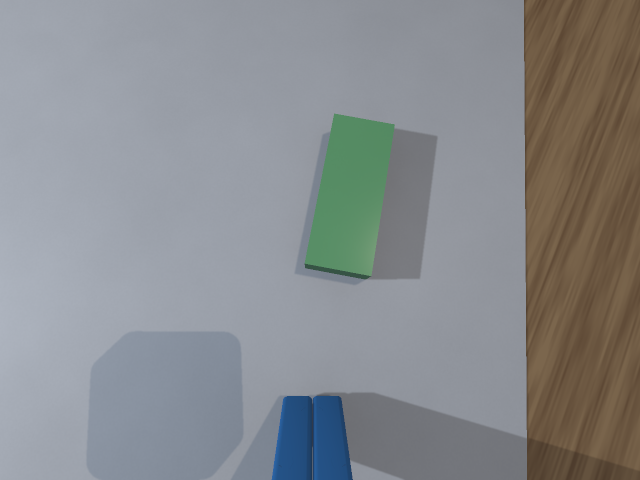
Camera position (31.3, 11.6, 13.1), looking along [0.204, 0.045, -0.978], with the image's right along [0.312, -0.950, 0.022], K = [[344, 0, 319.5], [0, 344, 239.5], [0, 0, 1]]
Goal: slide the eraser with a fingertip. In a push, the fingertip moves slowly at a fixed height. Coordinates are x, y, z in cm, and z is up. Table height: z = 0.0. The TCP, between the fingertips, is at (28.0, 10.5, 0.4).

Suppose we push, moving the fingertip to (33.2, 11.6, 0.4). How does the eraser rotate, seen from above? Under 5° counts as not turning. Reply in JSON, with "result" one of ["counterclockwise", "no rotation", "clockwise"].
{"result": "no rotation"}
